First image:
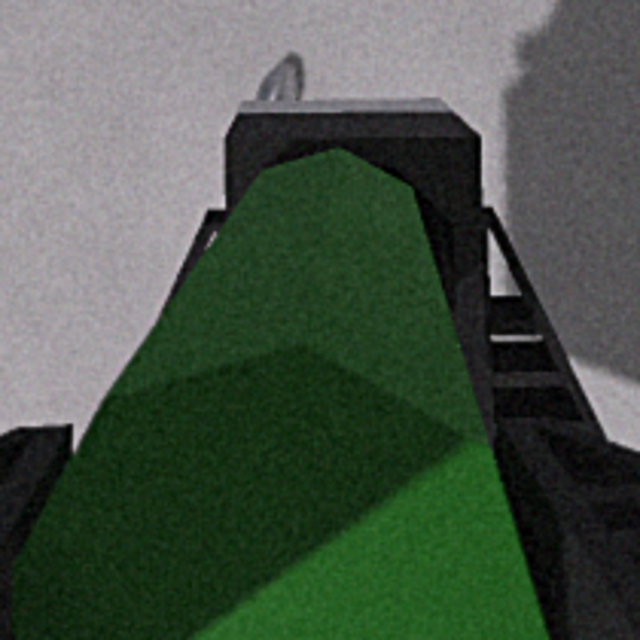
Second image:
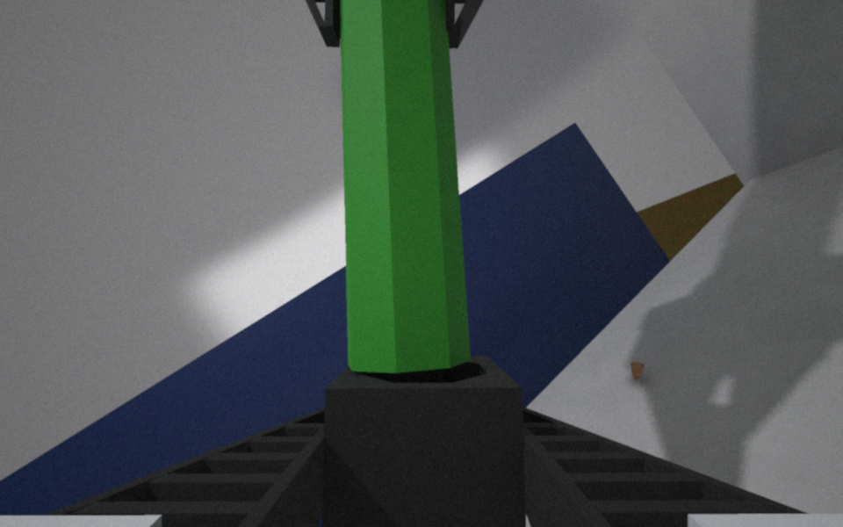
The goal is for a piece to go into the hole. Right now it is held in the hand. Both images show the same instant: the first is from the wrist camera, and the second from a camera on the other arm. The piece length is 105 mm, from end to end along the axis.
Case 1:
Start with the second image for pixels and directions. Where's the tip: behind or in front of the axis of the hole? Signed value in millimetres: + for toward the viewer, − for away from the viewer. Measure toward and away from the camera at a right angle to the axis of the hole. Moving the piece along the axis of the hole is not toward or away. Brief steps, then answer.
The second image: tip at [408, 362], hole at [423, 368]
The first image: tip at [328, 254], hole at [354, 267]
Let g be the gap along the axis, d the offset away from the second image's camera, and s the offset to the right in the second image
s ≈ -3.5 mm
In the second image it looks 1.4 mm out along the axis: 0.98 g + 0.19 d = 1.4
In the first image it looks -2.2 mm out along the axis: 0.23 g - 0.96 d + 0.13 s = -2.2
Solving: g = 1.0 mm, d = 2.1 mm
So: -2.1

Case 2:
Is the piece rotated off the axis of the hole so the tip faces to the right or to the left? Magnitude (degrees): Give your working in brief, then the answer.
Tip at [408, 362]
50 mm back along its center line: [398, 159]
If it were straight, that would be at [408, 155]
The difference has a component of 9.4 px to the left
At about 4.0 px/mm, that's 9.4 / 4.0 = 2.4 mm
Its back end leans asin(2.4 / 50) = 3° that way, so its tip points to the right
So: right, 3 degrees

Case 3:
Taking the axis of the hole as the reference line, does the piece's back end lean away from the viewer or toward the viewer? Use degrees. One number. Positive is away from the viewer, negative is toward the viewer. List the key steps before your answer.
If it were straight, the piece would be seen about 80° from end-on
It's seen about 83° from end-on
Its back end leans 83 - 80 = 3° away from the viewer, so its tip points toward the viewer
So: 3
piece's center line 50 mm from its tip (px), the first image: [314, 350]
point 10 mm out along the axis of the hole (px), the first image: [357, 285]
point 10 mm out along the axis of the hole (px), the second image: [423, 324]
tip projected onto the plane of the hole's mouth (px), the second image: [408, 366]
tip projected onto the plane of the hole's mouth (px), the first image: [328, 252]

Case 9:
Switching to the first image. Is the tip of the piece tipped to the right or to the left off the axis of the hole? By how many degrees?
right, 3 degrees

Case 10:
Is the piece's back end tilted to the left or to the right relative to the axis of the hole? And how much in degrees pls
left, 3 degrees
